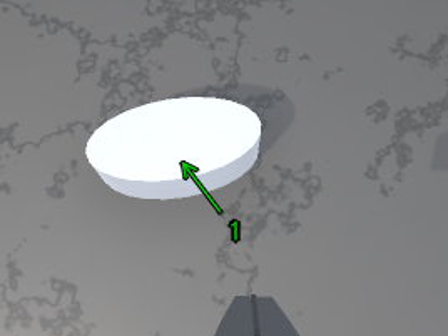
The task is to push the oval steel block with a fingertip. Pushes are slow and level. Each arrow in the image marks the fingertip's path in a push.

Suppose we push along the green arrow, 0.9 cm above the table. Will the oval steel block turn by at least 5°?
No.
